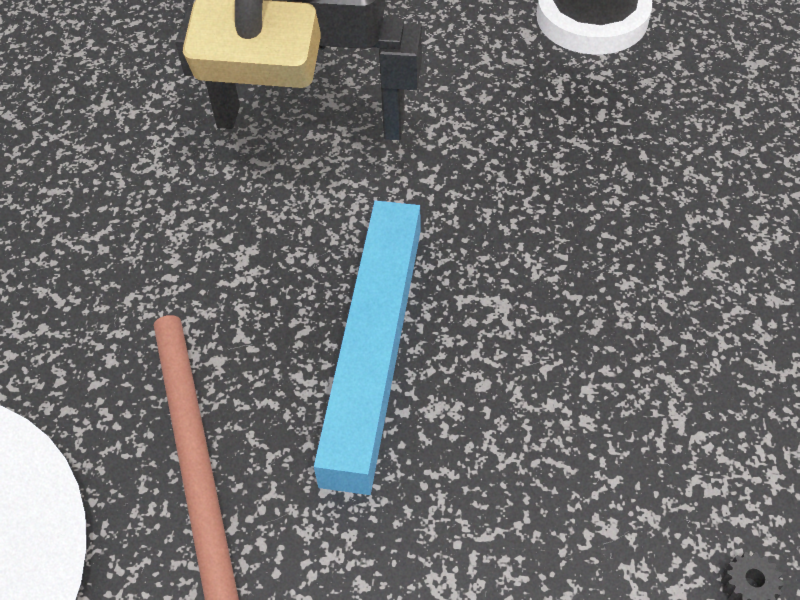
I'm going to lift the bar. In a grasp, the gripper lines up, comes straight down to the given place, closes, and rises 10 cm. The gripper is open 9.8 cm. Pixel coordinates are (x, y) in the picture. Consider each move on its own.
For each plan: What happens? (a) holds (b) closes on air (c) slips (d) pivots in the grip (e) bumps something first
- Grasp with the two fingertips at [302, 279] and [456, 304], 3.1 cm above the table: b
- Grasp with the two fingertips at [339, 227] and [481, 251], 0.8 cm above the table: a
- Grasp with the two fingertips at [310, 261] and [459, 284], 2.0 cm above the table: a
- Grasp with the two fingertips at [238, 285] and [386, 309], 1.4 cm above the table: e
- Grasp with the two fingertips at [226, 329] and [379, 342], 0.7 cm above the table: e
